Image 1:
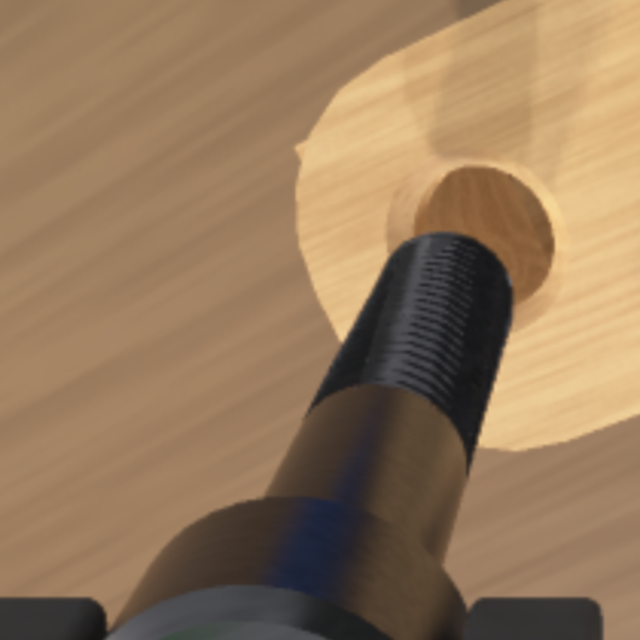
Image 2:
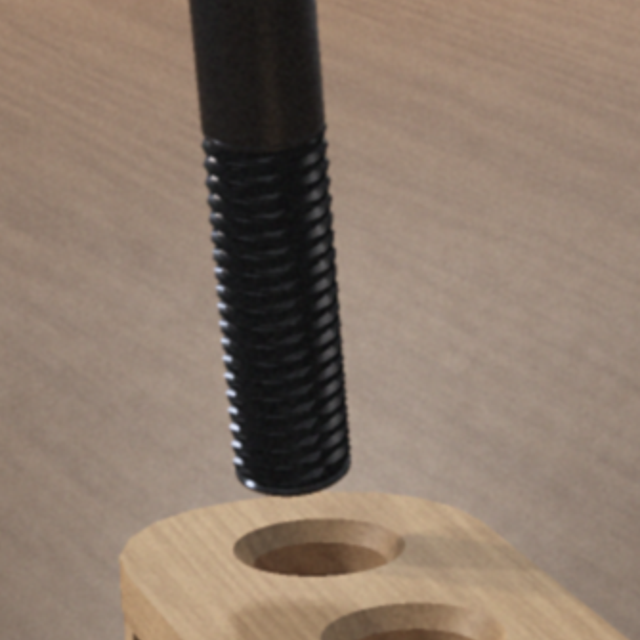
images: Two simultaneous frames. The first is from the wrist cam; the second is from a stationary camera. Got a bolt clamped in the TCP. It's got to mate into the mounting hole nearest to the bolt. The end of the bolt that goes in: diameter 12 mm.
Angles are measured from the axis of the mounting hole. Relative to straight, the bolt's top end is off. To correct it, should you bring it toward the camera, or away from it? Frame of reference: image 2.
away

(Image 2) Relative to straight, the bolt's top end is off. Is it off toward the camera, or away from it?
toward

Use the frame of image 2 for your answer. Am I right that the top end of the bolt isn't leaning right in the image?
Yes

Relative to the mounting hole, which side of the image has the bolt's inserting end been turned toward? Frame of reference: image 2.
Right

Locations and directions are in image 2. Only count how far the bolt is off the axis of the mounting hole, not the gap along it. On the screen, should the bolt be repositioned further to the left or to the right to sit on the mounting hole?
It should be repositioned further to the right.
